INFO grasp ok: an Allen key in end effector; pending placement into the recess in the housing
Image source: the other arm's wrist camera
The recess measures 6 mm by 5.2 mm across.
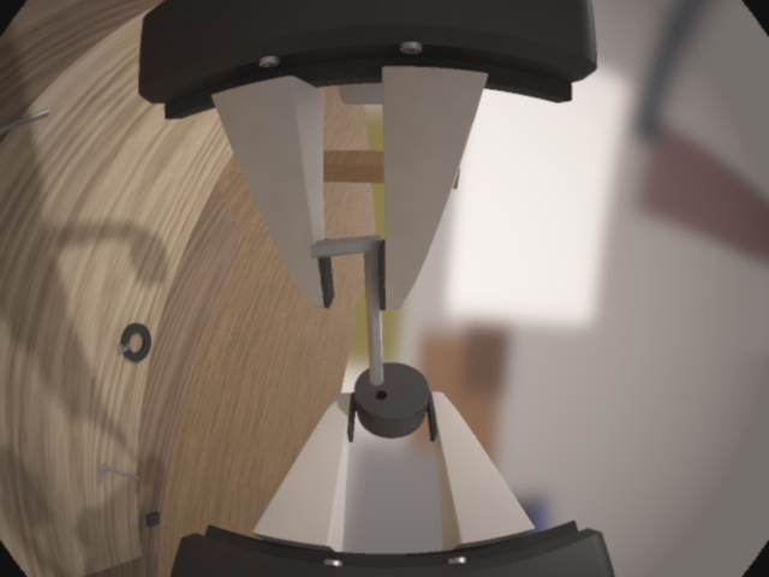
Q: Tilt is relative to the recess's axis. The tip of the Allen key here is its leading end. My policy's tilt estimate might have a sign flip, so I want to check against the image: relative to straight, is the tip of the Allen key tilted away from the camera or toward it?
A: The tip is tilted toward the camera.

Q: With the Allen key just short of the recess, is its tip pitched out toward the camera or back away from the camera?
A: Out toward the camera

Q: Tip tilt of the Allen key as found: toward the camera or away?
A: As found, the tip is tilted 8° toward the camera.

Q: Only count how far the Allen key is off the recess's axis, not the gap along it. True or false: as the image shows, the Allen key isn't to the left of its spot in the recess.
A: False

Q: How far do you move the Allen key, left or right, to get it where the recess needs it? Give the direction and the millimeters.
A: 1.6 mm right

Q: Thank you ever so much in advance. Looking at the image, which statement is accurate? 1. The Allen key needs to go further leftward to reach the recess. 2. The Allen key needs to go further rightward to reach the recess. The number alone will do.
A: 2

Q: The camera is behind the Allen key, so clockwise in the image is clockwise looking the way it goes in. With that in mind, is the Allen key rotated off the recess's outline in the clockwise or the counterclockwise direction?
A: It's rotated off in the counterclockwise direction.

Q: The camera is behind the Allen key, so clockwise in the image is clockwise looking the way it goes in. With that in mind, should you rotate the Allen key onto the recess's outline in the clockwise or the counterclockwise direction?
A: Rotate it in the clockwise direction.
